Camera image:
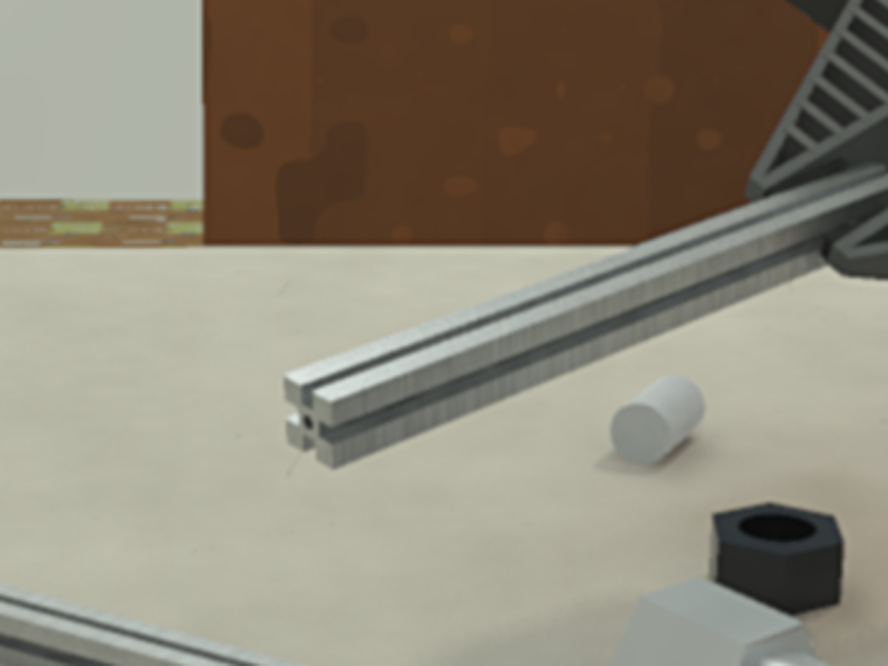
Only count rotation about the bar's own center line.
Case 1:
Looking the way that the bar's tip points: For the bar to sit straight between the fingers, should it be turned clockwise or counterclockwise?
Counterclockwise
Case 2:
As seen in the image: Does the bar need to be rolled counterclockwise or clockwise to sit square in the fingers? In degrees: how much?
19° clockwise
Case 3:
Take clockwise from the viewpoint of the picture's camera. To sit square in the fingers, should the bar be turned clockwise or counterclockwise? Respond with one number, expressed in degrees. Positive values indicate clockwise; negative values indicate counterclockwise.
19
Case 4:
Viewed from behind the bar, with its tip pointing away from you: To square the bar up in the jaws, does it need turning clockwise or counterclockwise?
Counterclockwise
